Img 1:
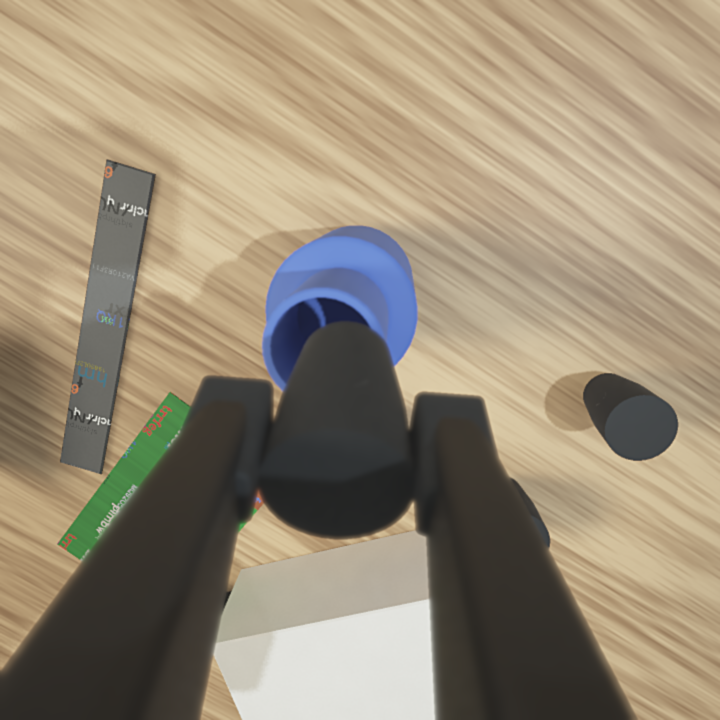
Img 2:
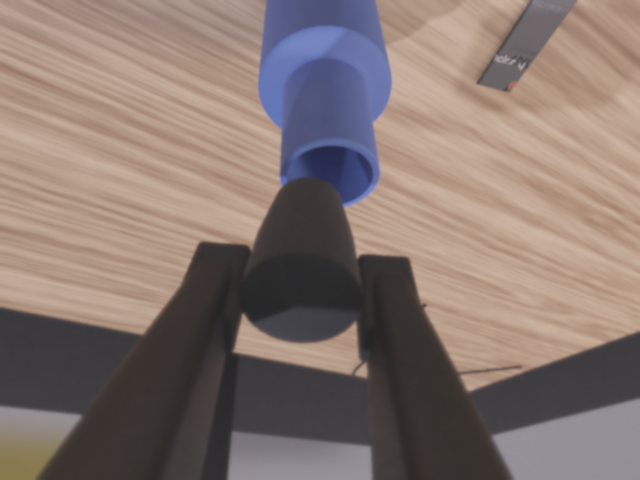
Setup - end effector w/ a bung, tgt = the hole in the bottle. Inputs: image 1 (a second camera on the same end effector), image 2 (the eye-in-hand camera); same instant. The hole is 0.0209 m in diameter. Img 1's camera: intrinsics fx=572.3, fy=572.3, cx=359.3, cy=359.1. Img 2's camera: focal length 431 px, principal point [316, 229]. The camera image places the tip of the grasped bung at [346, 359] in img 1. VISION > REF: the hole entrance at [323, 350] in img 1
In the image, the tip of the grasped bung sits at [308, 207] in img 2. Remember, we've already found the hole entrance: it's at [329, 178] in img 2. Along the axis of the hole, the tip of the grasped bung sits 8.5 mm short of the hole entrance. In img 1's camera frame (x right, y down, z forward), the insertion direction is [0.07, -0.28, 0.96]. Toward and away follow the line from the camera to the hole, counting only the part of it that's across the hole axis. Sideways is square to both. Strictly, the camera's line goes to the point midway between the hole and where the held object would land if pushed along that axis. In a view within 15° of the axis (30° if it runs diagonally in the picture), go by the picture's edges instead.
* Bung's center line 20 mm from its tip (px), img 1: [340, 434]
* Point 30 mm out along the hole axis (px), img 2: [336, 287]
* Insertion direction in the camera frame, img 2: [-0.02, -0.80, 0.60]
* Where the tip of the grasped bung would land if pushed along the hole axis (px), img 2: [307, 180]
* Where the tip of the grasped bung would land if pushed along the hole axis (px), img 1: [350, 347]
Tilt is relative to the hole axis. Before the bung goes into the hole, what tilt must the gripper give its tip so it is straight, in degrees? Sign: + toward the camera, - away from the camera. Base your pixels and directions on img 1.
-16°
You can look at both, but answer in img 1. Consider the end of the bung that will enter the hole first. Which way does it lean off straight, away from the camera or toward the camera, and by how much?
Toward the camera, 16°
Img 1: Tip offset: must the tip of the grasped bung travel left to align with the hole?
Yes
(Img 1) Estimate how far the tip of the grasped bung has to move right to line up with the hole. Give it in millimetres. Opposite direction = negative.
-4.7
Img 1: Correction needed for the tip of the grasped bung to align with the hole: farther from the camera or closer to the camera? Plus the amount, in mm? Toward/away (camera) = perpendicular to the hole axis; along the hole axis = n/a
2.6 mm farther
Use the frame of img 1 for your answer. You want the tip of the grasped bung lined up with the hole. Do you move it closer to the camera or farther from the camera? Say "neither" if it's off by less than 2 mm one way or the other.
Farther
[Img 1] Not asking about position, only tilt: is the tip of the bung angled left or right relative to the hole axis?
Left
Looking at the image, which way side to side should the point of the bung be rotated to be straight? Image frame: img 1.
Right
